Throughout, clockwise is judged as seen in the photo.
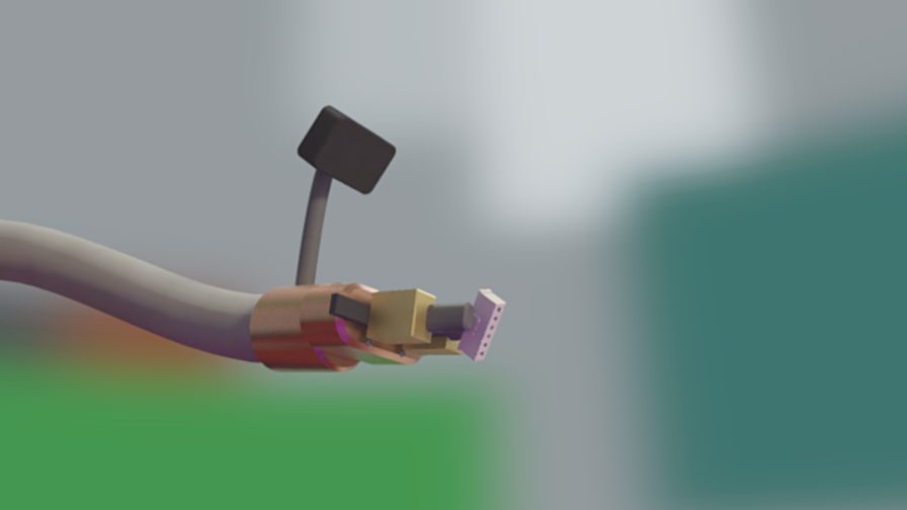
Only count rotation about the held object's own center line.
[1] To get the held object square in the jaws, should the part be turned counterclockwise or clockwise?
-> clockwise
